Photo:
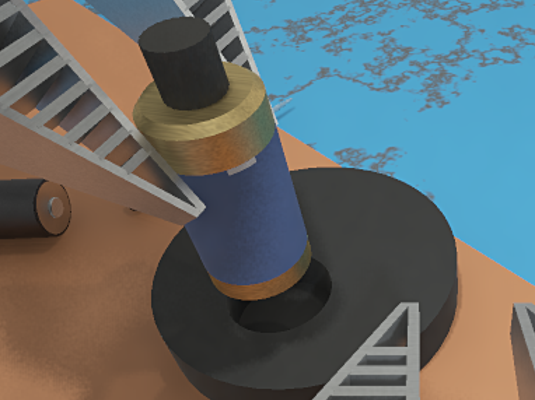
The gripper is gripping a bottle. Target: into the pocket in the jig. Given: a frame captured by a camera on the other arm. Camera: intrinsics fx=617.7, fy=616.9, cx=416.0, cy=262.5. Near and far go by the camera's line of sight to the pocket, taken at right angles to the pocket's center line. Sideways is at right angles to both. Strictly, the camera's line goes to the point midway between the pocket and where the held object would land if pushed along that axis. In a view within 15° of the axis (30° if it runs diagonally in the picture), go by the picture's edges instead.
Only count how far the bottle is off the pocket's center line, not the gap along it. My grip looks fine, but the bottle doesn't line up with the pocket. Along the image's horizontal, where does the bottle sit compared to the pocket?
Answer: To the left of it.

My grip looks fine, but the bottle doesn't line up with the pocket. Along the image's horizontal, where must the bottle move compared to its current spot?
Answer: To the right of it.

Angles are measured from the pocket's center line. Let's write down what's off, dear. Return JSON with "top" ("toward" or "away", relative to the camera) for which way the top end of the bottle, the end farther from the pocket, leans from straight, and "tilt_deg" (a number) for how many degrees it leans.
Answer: {"top": "toward", "tilt_deg": 2}

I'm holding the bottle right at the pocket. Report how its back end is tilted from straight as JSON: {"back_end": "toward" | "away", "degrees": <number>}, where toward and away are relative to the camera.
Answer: {"back_end": "toward", "degrees": 2}

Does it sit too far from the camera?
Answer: No.

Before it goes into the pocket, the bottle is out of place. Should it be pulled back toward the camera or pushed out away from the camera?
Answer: Pushed out
